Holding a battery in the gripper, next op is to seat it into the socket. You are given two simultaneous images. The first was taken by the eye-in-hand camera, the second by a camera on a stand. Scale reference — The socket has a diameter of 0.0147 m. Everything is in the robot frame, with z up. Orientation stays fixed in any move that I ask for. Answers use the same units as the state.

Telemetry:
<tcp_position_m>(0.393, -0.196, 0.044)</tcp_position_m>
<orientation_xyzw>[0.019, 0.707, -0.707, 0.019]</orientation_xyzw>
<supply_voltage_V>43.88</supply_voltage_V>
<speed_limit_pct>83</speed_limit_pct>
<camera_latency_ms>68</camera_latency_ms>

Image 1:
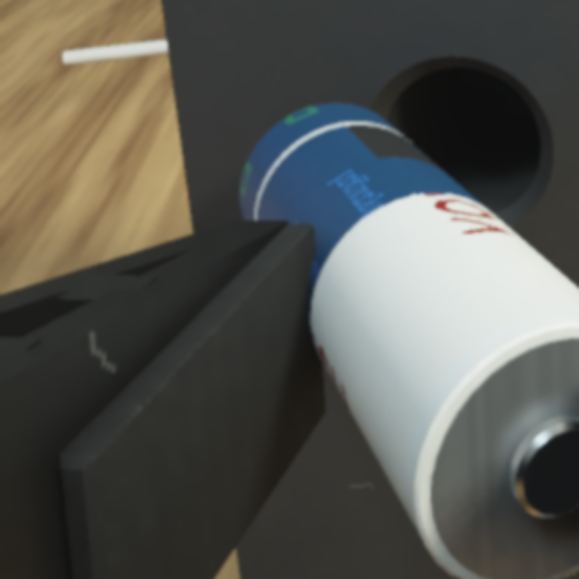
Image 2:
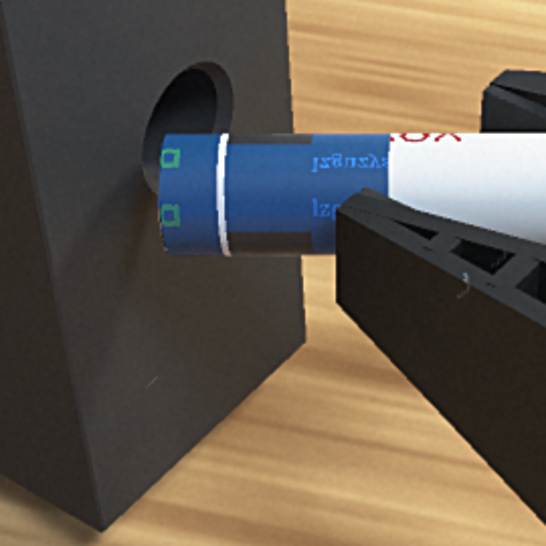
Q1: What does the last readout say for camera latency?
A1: 68 ms
